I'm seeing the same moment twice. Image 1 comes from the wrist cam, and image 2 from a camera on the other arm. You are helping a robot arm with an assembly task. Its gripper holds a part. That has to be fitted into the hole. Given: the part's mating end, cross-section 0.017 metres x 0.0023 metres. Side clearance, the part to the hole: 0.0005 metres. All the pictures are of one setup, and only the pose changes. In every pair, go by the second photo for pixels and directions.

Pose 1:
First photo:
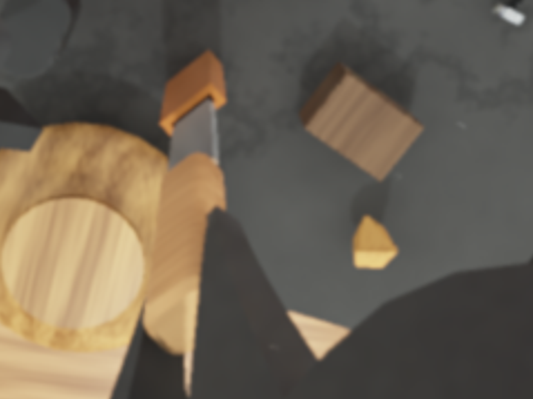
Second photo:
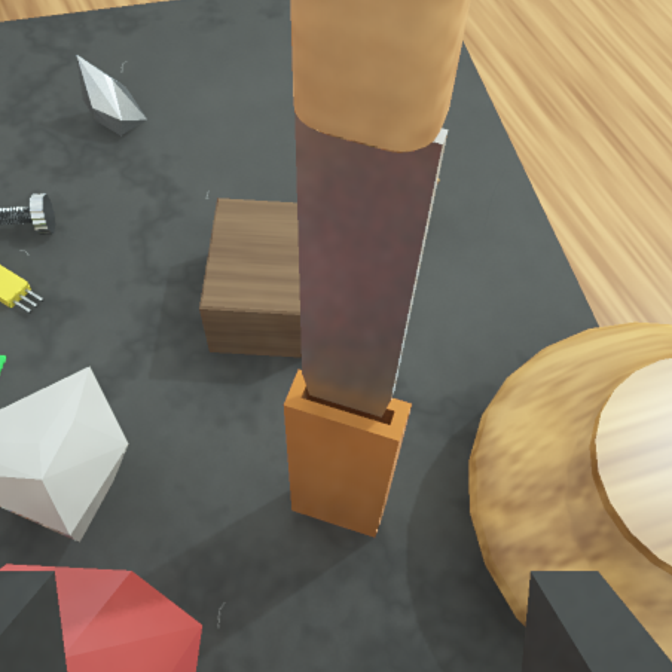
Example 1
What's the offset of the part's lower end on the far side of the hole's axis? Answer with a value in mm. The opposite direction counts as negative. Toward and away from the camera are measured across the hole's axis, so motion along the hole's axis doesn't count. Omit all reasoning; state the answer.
0.1
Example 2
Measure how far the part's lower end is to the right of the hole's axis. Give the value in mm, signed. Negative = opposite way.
-0.3
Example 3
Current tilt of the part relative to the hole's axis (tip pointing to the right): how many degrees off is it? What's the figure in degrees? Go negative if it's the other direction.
0.0
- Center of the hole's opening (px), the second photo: [347, 404]

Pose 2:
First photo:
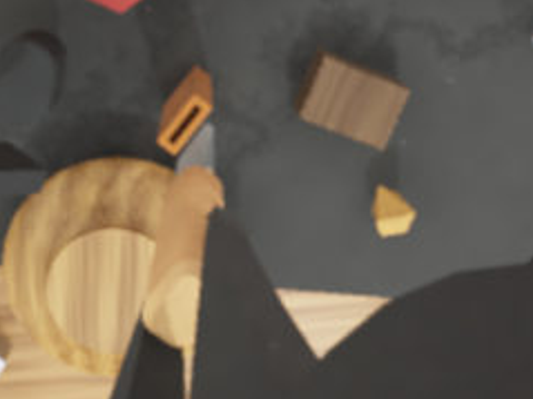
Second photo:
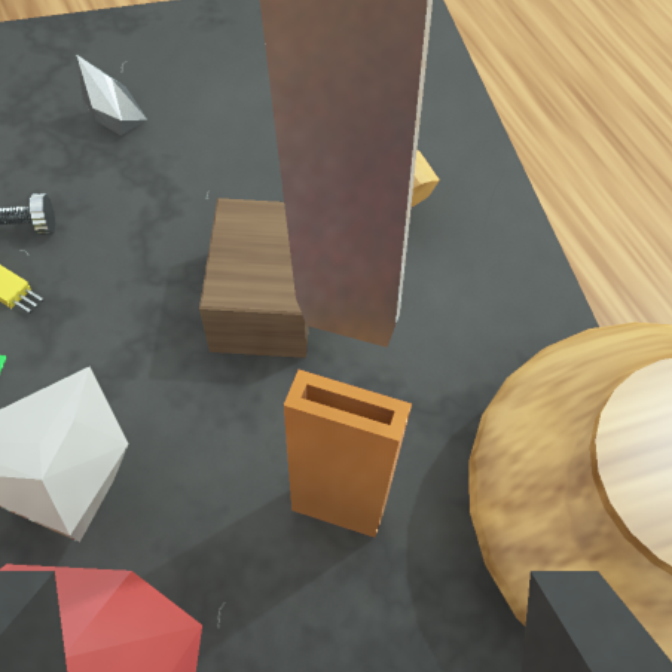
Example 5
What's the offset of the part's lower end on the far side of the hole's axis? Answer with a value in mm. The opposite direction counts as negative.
4.2
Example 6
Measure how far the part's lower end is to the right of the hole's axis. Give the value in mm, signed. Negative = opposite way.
-1.1
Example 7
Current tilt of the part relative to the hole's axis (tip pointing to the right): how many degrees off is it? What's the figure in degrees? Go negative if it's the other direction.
2.8
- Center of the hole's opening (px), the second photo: [347, 404]

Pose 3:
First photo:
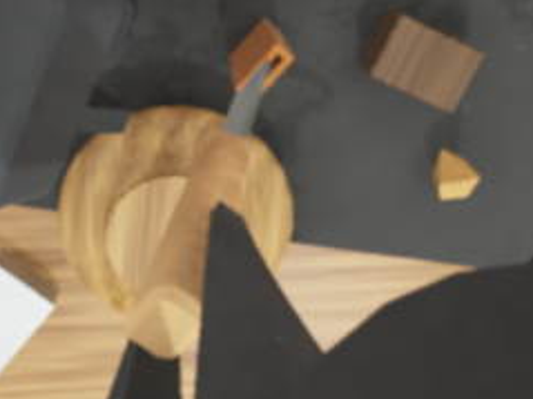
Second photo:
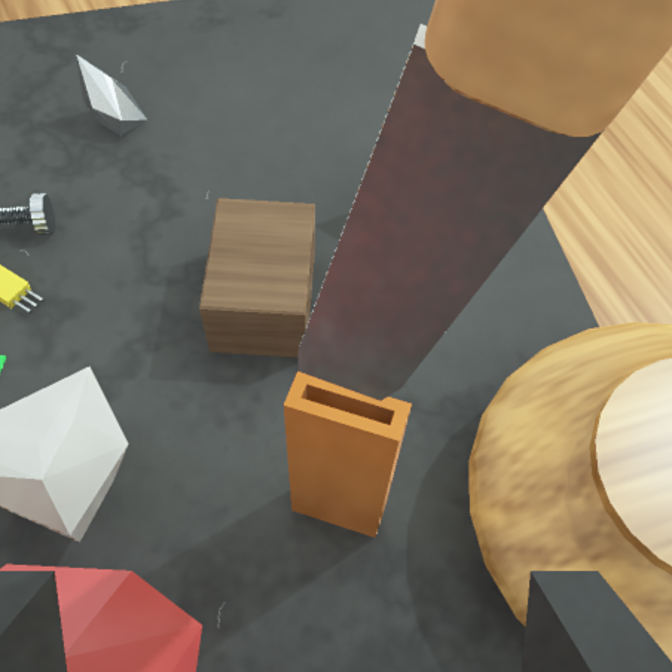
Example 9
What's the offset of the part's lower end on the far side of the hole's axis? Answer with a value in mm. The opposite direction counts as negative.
-6.3
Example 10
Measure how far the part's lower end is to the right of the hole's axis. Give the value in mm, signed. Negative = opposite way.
-1.6
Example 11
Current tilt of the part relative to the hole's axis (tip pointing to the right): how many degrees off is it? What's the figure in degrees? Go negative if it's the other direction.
-11.2
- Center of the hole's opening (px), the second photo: [347, 404]

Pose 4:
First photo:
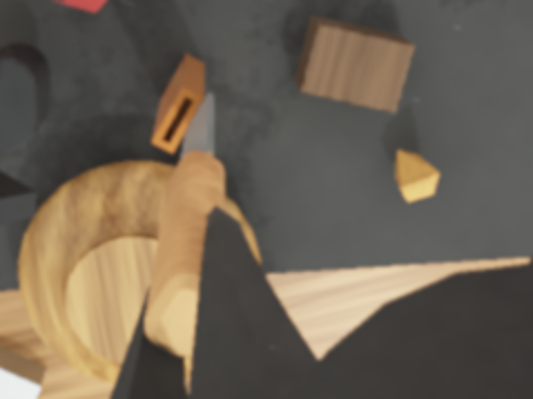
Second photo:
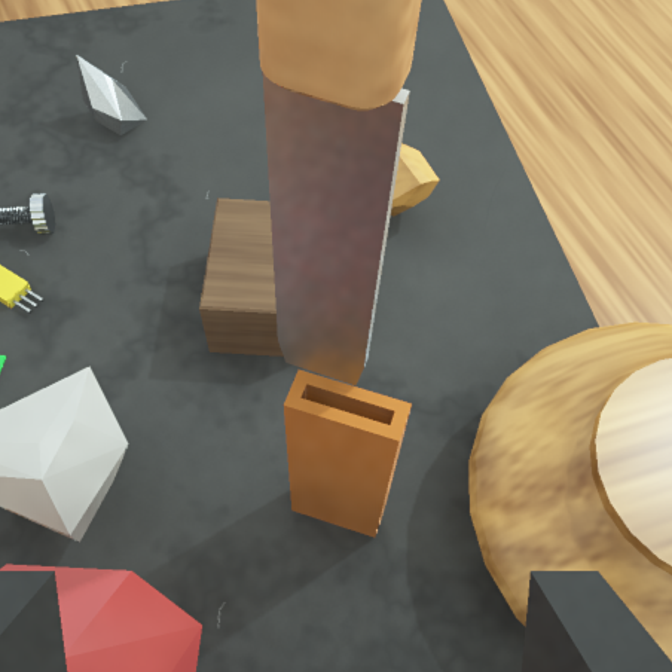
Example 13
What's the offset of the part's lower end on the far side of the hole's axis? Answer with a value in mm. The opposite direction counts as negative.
6.9
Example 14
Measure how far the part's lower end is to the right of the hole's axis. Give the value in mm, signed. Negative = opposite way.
-5.4
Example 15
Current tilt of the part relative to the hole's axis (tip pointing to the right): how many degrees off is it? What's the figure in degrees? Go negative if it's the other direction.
-0.8
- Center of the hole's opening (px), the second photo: [347, 404]

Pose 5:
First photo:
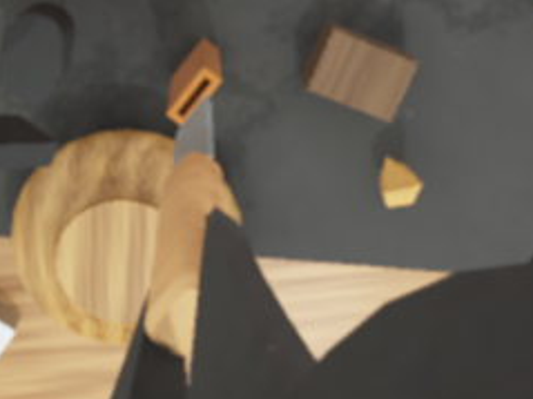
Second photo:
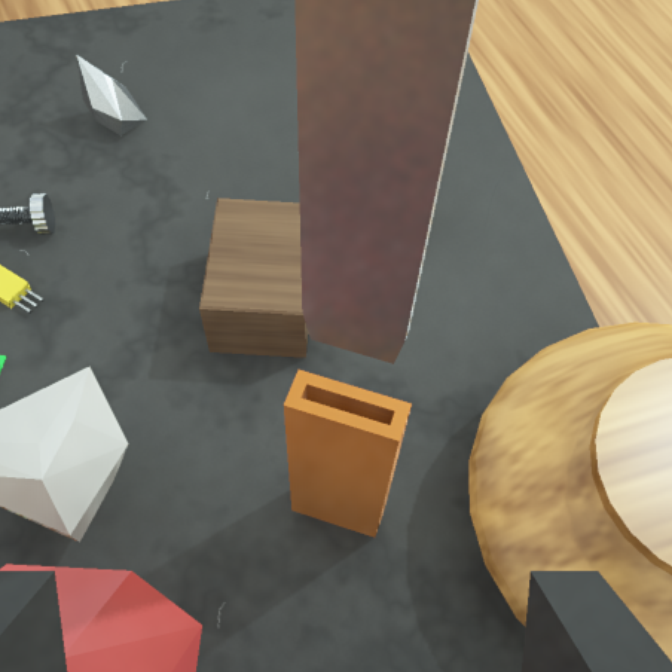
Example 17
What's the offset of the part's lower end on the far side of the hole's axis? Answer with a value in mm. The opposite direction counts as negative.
0.0
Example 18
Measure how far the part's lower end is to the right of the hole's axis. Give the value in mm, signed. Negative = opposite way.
0.0
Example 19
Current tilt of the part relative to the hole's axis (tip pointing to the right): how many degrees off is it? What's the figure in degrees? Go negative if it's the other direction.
0.0
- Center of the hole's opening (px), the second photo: [347, 404]
